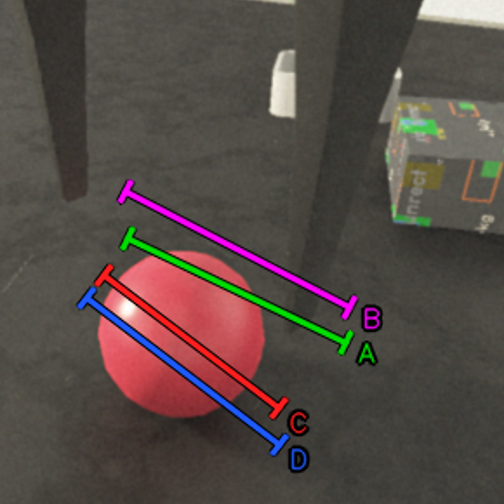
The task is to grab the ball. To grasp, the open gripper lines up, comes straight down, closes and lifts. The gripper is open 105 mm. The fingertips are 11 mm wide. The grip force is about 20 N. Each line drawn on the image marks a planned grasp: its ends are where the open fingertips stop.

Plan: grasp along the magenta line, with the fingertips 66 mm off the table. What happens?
The fingers miss it, and close on air.
